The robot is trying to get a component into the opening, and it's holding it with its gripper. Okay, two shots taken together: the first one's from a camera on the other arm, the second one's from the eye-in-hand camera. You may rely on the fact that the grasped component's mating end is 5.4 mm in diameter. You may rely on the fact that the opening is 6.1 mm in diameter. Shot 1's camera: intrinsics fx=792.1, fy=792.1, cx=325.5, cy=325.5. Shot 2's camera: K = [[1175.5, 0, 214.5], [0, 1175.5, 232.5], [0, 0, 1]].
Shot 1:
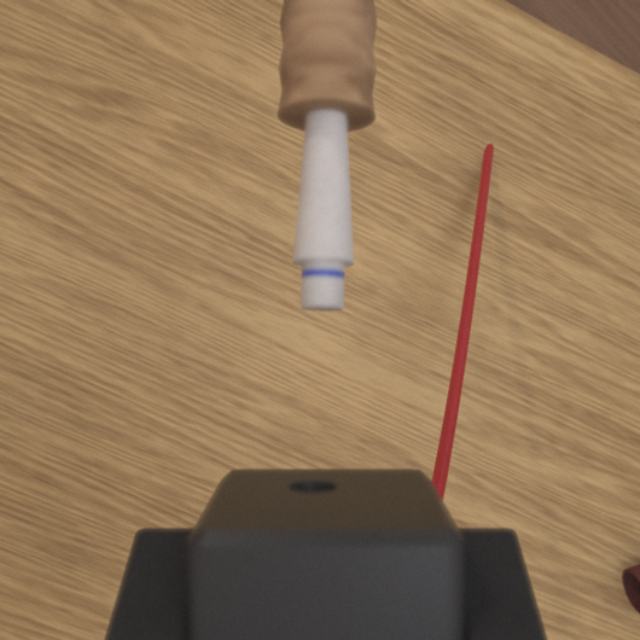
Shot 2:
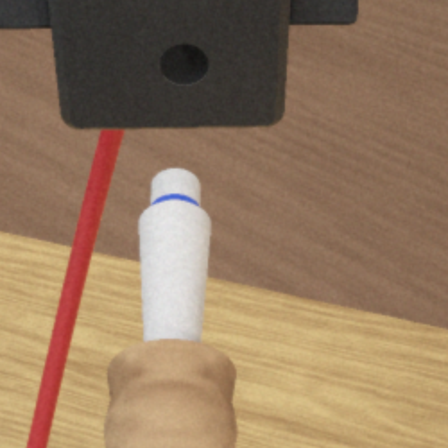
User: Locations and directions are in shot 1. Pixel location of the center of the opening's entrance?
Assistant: (313, 486)

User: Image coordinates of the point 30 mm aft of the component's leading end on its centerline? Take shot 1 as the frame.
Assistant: (327, 78)

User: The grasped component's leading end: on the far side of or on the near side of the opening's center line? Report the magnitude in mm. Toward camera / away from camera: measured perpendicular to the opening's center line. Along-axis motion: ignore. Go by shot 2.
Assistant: Near side, 0.1 mm

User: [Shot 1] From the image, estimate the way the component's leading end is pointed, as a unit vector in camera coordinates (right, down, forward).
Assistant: [-0.02, 1.00, -0.09]

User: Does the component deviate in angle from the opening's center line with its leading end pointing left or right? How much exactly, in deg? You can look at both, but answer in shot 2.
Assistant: Right, 1°

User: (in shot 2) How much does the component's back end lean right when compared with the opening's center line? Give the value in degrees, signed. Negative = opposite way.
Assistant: -1

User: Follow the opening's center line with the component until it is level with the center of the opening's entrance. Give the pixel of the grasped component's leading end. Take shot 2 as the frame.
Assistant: (175, 64)

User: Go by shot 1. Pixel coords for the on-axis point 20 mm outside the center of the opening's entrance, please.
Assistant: (313, 329)

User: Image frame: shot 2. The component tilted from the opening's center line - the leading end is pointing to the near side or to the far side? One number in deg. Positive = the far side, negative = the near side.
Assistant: -7

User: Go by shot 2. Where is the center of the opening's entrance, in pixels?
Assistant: (184, 65)

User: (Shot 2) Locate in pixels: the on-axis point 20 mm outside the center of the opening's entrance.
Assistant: (185, 168)

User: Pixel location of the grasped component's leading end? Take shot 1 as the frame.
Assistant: (322, 308)

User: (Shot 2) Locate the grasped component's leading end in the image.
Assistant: (175, 184)

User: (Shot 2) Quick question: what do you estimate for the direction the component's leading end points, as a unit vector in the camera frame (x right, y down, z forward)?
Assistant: [-0.01, -0.77, 0.63]

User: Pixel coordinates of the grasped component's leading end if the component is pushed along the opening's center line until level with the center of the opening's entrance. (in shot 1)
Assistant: (322, 486)

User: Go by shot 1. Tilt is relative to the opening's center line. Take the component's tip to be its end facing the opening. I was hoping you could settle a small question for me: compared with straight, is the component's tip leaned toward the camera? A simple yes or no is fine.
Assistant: Yes

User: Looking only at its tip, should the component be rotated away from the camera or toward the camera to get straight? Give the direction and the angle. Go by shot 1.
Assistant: Away from the camera, 7°

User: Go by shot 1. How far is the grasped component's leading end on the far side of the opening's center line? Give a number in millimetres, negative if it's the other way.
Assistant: -0.1
